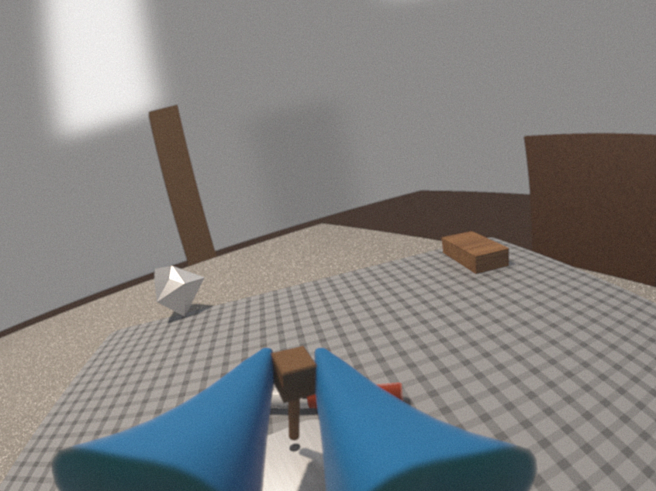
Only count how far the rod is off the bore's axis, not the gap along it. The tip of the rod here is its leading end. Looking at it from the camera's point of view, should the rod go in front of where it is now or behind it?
behind
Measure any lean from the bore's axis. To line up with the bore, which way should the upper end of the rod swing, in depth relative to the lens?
Away from the lens
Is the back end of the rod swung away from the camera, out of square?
No
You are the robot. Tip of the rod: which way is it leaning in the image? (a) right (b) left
b
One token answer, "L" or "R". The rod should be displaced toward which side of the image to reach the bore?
L
